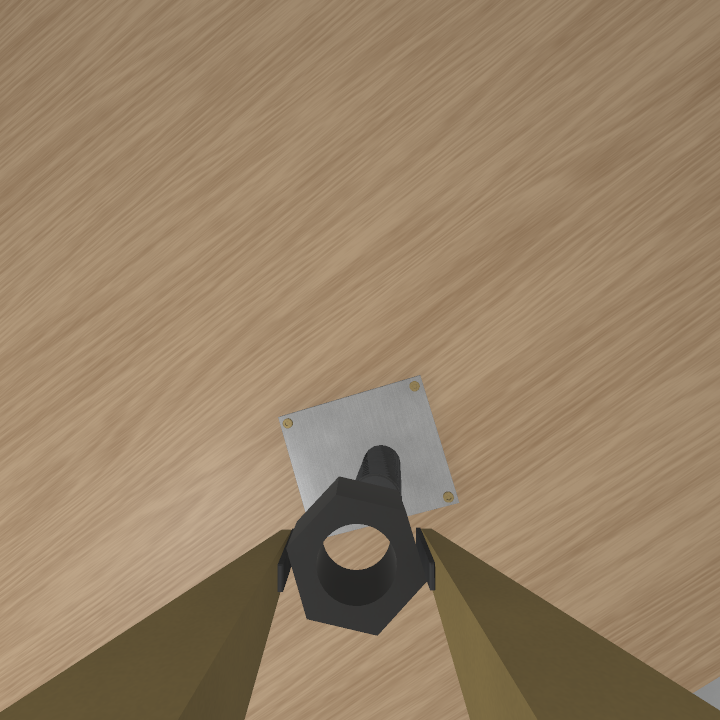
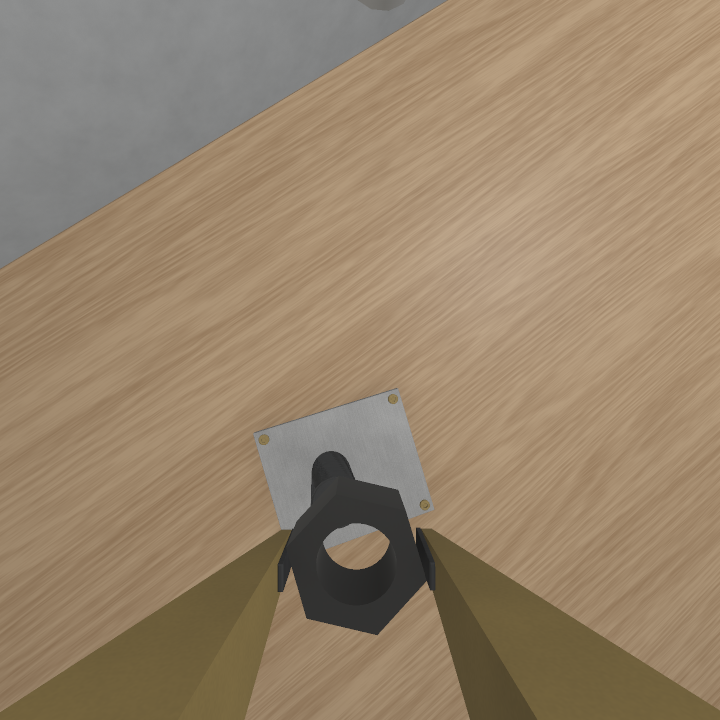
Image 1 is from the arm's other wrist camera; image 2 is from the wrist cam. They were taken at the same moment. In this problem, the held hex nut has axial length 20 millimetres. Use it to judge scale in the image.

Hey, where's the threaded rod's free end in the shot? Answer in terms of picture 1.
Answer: (375, 499)
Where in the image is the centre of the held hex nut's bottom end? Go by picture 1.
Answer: (356, 535)
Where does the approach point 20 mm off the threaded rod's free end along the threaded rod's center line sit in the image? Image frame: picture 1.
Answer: (373, 518)
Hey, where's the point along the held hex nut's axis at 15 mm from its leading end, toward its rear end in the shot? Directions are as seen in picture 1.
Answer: (356, 556)
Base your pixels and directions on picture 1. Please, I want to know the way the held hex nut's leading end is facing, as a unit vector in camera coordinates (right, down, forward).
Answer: [-0.01, 0.04, 1.00]
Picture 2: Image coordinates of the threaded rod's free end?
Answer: (336, 503)
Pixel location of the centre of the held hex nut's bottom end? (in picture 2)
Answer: (356, 534)
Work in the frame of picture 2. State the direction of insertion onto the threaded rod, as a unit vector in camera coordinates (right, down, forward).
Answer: [-0.12, 0.05, 0.99]
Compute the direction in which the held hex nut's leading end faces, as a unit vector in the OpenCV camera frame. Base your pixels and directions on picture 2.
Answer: [-0.01, 0.04, 1.00]
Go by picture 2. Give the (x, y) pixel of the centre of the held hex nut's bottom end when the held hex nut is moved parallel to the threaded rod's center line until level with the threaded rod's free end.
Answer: (347, 502)
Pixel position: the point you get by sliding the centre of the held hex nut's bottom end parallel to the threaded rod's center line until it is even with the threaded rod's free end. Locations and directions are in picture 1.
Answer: (364, 500)
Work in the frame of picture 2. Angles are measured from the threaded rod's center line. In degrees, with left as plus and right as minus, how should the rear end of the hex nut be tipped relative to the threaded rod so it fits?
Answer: -6°
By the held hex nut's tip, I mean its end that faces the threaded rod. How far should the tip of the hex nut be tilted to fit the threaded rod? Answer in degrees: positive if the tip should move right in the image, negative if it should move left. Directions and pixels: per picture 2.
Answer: -6°
